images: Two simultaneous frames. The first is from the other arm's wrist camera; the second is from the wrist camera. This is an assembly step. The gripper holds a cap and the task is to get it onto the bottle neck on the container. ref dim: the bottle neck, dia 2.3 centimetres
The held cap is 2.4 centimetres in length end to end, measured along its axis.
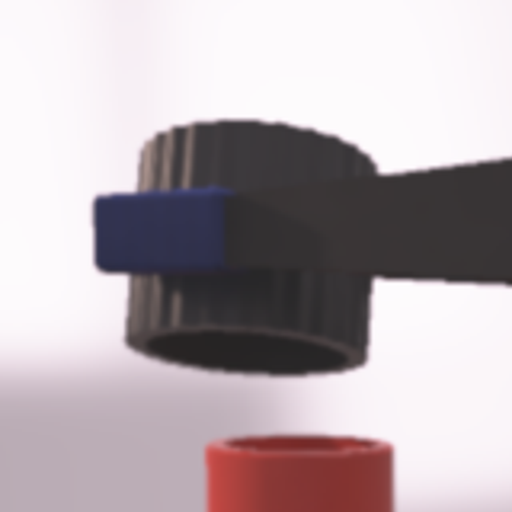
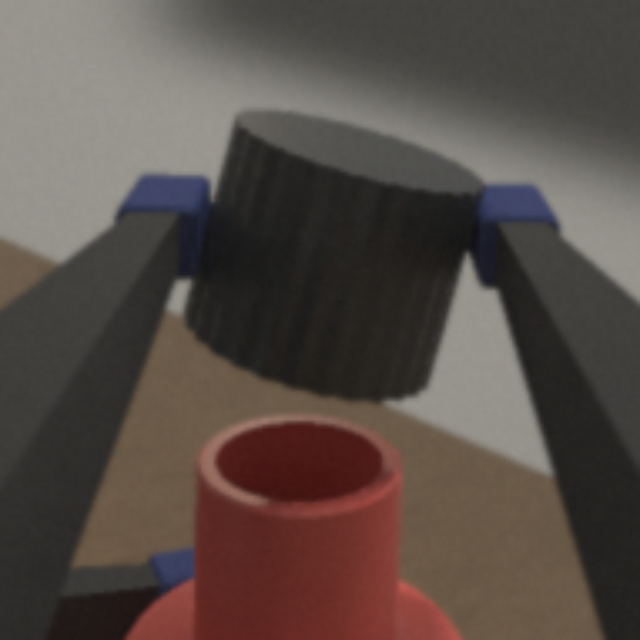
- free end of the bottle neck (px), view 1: (300, 442)
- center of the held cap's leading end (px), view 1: (247, 354)
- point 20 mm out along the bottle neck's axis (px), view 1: (300, 274)
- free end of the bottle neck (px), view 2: (299, 458)
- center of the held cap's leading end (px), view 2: (307, 342)
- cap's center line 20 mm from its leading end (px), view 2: (352, 178)
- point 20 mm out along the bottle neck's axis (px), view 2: (303, 283)
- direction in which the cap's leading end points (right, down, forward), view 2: [-0.27, 0.96, 0.07]
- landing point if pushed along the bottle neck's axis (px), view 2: (304, 429)
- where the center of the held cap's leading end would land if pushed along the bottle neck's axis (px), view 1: (247, 440)
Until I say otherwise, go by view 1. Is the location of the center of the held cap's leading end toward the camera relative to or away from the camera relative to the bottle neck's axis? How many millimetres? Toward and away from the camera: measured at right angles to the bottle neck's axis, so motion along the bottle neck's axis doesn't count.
away, 3.2 mm
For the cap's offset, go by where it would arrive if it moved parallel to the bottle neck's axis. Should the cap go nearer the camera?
Yes
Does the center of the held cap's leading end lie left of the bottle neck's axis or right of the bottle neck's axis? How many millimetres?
left, 6.5 mm
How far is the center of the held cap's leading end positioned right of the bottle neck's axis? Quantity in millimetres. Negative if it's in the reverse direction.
-6.5
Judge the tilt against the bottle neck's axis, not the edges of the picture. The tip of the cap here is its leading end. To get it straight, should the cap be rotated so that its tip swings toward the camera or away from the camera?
Away from the camera
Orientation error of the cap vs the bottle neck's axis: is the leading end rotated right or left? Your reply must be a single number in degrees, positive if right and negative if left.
-4
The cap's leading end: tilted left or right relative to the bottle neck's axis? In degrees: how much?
left, 4°
